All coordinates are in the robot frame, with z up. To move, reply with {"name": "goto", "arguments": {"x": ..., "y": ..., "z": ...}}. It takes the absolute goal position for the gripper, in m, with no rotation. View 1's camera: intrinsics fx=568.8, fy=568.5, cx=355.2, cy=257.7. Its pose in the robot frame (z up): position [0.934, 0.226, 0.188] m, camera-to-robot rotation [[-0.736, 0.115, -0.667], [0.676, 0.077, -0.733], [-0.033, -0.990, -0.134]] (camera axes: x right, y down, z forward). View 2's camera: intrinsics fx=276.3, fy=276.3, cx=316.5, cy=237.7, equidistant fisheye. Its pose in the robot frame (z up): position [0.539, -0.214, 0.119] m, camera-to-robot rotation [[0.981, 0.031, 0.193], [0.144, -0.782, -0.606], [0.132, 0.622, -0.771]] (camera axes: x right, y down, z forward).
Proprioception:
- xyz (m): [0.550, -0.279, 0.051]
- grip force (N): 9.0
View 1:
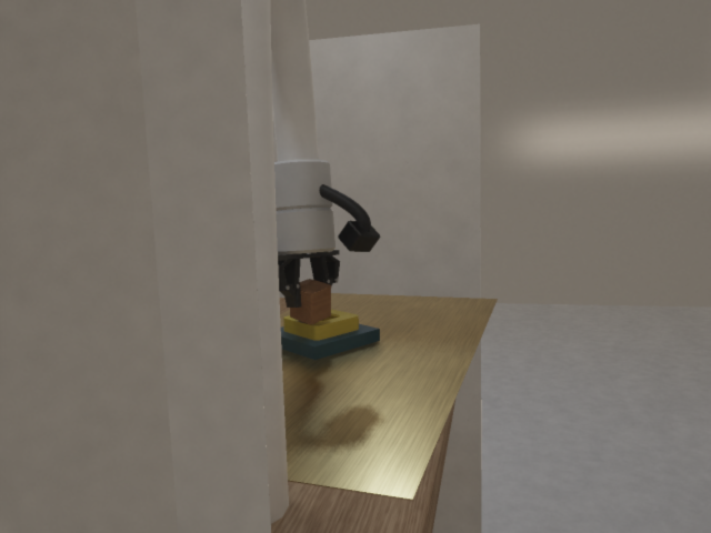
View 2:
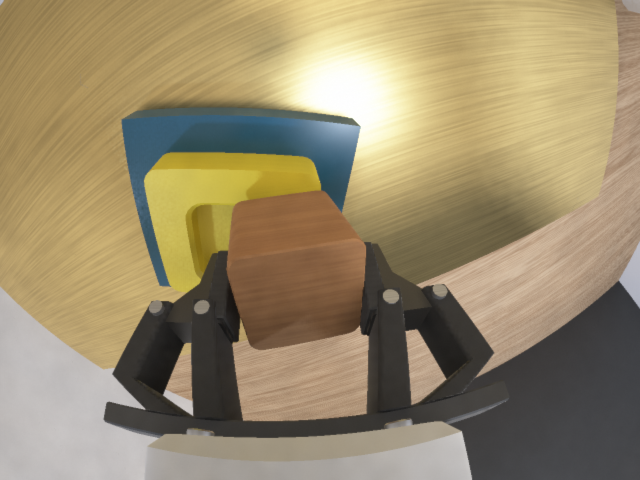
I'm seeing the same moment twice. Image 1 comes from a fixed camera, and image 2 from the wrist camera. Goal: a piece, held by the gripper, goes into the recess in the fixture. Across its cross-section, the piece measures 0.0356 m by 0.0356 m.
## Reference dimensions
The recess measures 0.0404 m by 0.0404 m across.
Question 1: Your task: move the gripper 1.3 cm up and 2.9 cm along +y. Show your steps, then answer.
Now at [0.550, -0.279, 0.051]
Move by [0.000, 0.029, 0.013]
x: 0.550 + 0.000 = 0.550
y: -0.279 + 0.029 = -0.250
z: 0.051 + 0.013 = 0.064
Answer: {"name": "goto", "arguments": {"x": 0.550, "y": -0.250, "z": 0.064}}
